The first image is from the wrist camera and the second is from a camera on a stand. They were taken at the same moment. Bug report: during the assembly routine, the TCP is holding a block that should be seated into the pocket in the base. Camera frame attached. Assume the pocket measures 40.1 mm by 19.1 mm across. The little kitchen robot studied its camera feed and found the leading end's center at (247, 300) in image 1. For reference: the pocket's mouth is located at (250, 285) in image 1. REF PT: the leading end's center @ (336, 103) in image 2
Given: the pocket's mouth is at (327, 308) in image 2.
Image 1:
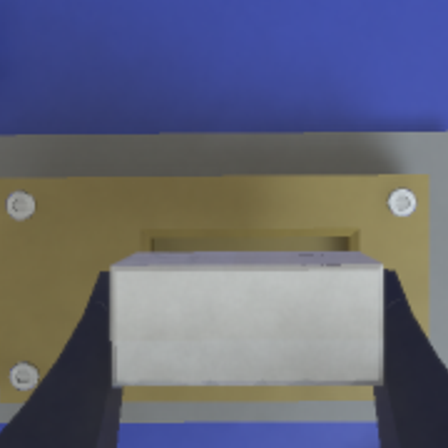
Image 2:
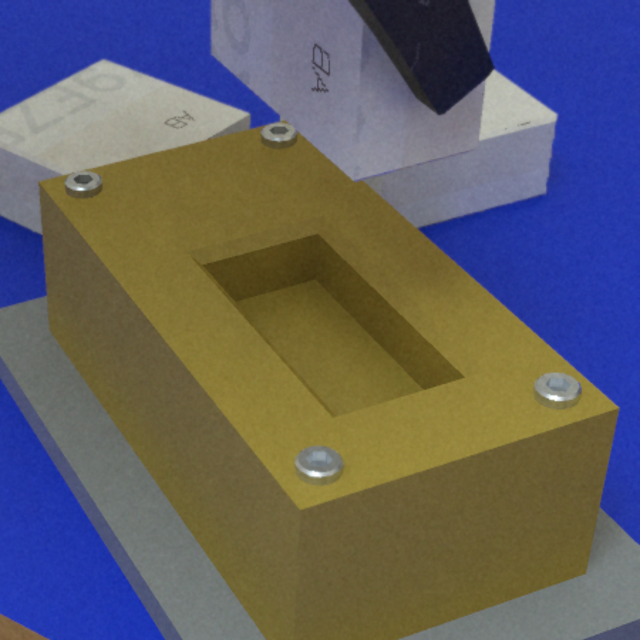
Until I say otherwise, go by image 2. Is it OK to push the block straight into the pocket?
Yes. It's lined up and straight, so guide it straight in.
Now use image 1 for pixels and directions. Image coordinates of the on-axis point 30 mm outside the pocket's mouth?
(250, 299)
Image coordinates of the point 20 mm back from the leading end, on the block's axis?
(247, 312)
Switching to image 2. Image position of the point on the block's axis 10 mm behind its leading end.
(340, 29)
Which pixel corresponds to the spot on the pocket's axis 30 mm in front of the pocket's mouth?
(338, 112)
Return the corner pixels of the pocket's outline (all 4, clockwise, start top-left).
(202, 254), (318, 223), (467, 367), (338, 406)
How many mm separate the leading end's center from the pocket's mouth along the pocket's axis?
31.0 mm
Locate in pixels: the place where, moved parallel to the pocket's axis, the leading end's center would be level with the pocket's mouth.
(325, 306)
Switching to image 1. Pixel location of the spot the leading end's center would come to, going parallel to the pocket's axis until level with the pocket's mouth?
(247, 285)
